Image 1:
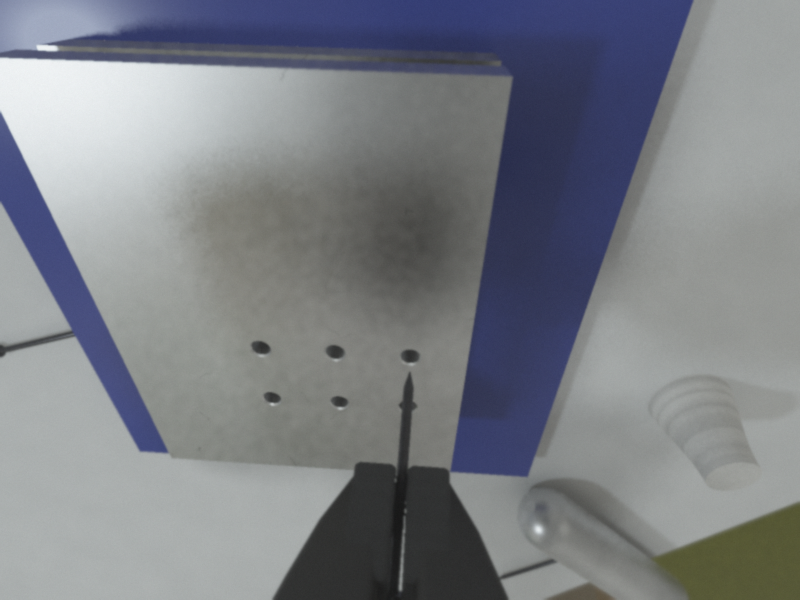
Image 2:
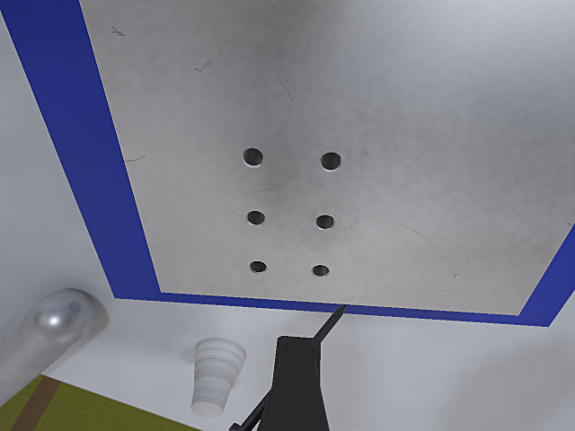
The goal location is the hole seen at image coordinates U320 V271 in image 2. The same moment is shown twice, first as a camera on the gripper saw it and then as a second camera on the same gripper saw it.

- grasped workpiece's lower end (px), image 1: (409, 371)
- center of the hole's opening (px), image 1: (410, 357)
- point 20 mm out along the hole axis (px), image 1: (405, 444)
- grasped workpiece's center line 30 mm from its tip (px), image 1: (394, 570)
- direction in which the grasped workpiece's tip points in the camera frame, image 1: [0.08, -0.94, 0.34]
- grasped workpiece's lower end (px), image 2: (345, 304)
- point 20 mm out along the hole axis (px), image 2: (319, 346)
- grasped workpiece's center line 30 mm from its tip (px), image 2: (254, 417)
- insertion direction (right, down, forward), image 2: [0.06, -0.60, 0.80]
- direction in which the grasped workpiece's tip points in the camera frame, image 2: [0.59, -0.45, 0.67]
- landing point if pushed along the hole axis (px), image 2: (343, 273)
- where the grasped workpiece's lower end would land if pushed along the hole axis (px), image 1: (411, 336)

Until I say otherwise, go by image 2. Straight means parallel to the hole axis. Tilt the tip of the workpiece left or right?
Left

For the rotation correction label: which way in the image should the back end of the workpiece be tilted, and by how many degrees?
Right, 33°

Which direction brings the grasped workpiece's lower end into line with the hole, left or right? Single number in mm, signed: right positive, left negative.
-5.6

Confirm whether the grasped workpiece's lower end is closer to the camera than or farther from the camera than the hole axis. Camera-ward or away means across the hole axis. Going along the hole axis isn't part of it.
farther

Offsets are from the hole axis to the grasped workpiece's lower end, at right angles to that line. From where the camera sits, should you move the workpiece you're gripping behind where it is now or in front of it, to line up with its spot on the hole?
In front

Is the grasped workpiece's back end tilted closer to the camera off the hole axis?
yes

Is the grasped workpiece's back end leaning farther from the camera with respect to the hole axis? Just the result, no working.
no
